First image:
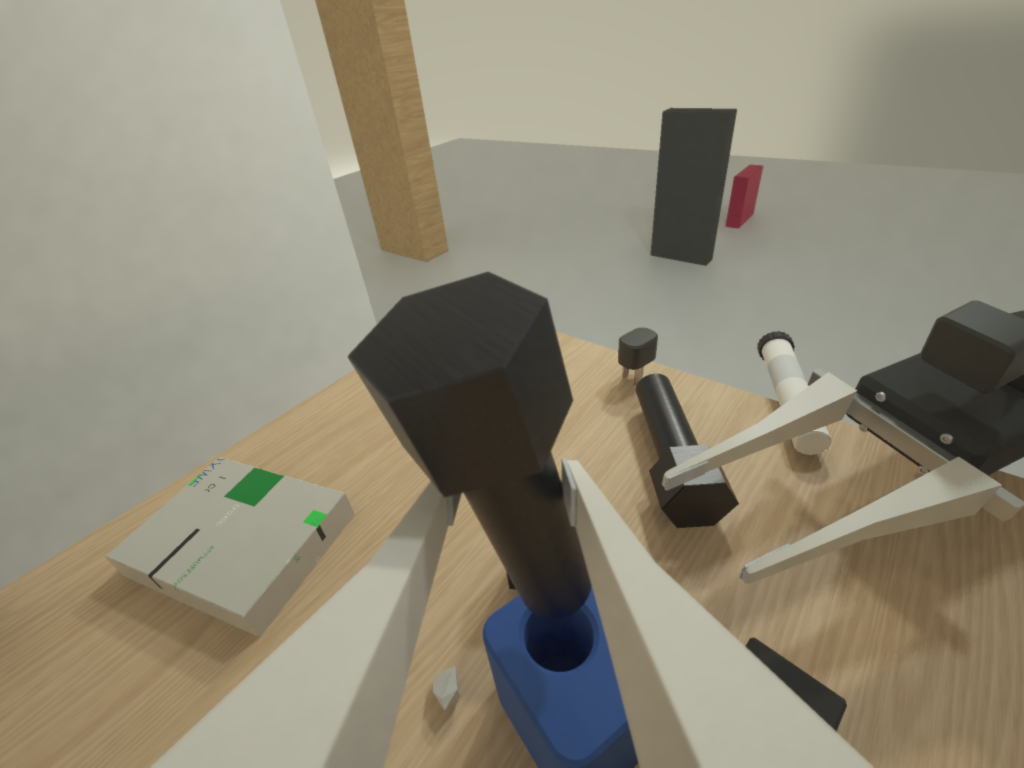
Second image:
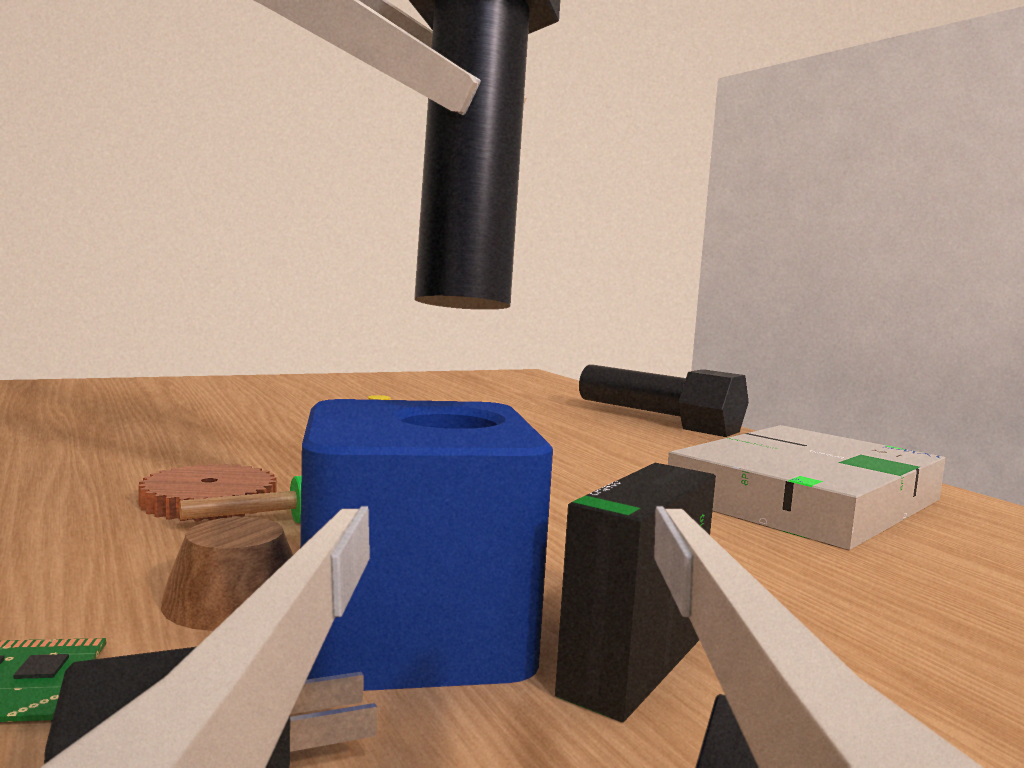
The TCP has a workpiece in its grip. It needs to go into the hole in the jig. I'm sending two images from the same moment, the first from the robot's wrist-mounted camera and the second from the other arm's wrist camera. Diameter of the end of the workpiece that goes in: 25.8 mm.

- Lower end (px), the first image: (554, 581)
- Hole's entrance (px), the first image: (558, 632)
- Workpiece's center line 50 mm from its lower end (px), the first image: (518, 497)
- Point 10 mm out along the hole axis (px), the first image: (557, 619)
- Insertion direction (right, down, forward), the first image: [0.09, 0.79, 0.60]
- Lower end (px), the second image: (462, 303)
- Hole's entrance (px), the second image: (449, 416)
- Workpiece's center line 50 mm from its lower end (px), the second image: (474, 118)
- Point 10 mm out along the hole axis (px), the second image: (451, 380)
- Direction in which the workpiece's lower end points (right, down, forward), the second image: [-0.06, 1.00, -0.03]
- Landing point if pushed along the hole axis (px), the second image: (457, 417)
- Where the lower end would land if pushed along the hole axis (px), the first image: (558, 625)
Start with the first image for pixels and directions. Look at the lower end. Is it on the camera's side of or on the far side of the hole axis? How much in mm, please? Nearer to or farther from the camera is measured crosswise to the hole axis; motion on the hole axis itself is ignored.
Far side, 2.4 mm
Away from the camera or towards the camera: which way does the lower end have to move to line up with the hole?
Towards
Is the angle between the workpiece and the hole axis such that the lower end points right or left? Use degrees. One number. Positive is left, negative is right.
-10
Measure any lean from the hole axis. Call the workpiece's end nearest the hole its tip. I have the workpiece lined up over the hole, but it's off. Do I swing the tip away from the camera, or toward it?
Toward the camera.
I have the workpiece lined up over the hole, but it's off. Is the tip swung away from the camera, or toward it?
Away from the camera.
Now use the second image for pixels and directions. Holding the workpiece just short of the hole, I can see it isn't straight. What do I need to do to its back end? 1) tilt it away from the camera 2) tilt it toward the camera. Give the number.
2
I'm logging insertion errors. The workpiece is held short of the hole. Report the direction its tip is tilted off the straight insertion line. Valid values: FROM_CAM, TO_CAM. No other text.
TO_CAM
